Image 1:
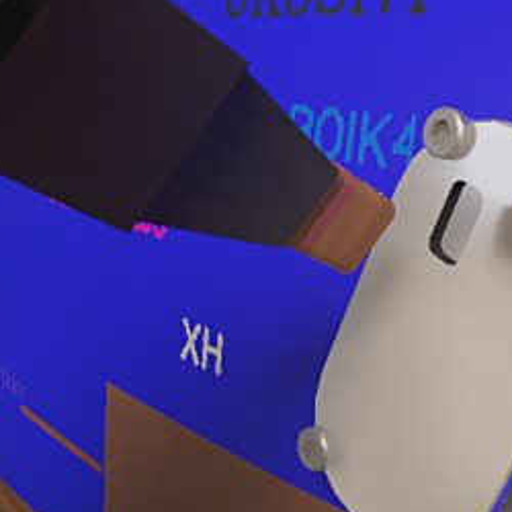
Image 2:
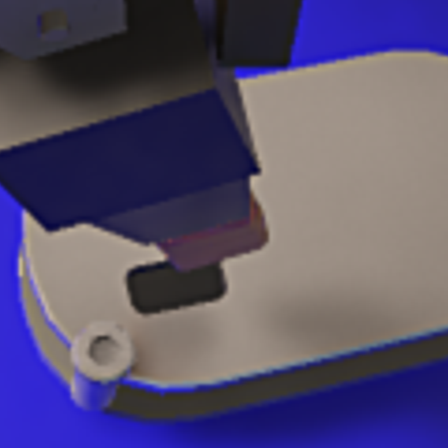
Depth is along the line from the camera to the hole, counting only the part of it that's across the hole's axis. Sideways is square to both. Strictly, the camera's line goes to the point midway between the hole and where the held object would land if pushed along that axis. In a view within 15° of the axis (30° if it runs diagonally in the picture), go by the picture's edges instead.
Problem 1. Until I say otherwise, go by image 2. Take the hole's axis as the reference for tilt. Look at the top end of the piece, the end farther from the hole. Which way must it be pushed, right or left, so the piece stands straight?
Right
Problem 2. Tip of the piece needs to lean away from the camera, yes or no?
No
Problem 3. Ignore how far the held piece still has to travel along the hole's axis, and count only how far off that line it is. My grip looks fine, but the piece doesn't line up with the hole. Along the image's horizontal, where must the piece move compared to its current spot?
To the left of it.
